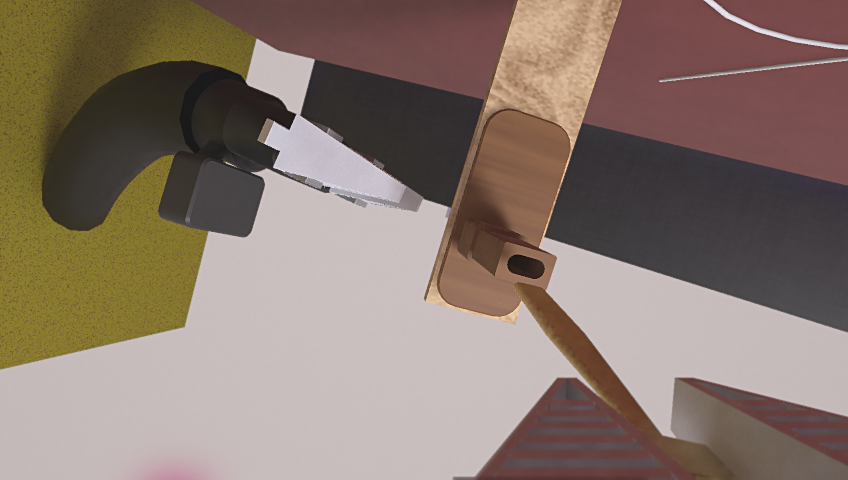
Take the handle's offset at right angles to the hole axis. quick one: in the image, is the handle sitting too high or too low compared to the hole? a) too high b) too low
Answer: b
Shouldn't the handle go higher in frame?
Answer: Yes
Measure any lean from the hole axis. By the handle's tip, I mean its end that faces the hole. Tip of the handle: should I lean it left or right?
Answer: Left.
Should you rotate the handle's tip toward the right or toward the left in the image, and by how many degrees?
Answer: Toward the left, 8°
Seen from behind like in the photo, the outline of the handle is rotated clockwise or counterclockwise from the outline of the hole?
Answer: counterclockwise
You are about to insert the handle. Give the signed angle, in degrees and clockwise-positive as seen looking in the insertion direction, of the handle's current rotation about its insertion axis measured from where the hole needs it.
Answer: -3°
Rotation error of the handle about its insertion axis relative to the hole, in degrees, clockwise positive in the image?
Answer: -3
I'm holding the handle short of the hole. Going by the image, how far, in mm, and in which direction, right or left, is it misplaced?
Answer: 3.9 mm, left
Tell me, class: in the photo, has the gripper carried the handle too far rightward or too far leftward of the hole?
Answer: It has carried it too far leftward.
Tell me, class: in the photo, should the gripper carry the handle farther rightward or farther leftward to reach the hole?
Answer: It should carry it farther rightward.
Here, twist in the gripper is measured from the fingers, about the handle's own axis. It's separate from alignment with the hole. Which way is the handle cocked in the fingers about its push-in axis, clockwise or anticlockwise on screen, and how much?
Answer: clockwise, 13°
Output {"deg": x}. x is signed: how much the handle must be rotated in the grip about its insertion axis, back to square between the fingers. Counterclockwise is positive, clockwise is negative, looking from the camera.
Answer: {"deg": 13}
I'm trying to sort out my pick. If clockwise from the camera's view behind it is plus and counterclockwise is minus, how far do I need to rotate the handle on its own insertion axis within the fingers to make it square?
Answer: -13°
